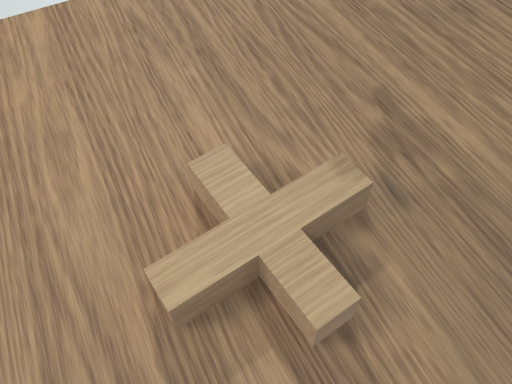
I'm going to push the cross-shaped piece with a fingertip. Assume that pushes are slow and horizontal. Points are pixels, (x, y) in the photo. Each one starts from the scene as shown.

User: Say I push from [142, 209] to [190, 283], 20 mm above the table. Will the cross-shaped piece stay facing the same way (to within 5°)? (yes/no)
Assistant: no

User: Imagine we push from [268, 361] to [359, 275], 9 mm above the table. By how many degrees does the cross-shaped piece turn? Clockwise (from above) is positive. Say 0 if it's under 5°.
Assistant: -36

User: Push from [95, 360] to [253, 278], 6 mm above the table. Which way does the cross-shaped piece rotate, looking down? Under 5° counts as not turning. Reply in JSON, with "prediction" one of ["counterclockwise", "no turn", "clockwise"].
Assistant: {"prediction": "counterclockwise"}

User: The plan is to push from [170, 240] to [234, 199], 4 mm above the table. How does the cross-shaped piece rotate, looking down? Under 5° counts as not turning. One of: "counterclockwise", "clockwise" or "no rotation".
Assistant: clockwise

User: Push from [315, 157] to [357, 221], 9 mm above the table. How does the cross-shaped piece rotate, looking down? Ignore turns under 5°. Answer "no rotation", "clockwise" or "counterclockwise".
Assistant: clockwise

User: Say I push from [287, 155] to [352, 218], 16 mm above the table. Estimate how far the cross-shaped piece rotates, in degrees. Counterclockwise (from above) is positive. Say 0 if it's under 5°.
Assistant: -32

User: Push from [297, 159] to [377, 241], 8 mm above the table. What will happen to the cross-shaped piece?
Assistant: It slides, and turns clockwise by about 40° (seen from above).

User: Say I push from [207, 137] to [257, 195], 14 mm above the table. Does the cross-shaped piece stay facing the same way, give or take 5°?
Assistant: No

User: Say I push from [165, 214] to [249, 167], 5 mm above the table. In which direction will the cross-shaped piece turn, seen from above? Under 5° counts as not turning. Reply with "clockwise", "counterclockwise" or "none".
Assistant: clockwise
